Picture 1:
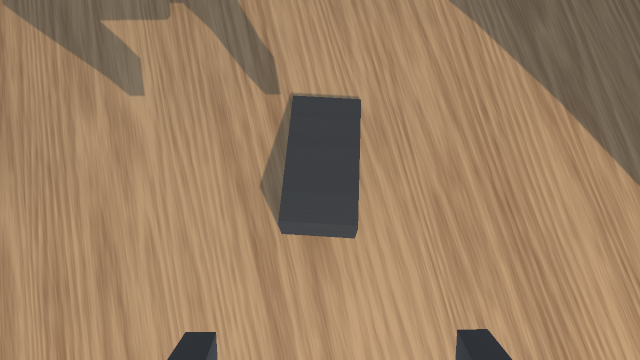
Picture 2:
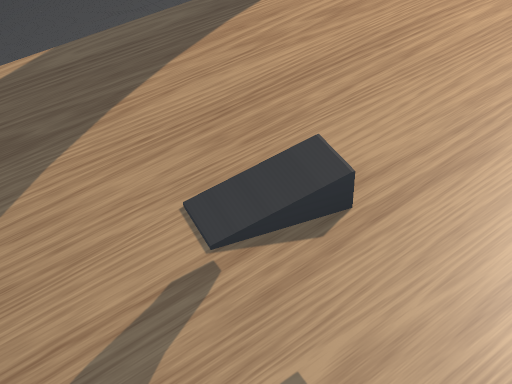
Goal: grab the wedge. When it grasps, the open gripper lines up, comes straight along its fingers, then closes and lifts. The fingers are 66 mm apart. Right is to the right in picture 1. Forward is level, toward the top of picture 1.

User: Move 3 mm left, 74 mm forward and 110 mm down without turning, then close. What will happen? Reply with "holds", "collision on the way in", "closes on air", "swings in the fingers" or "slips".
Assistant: closes on air
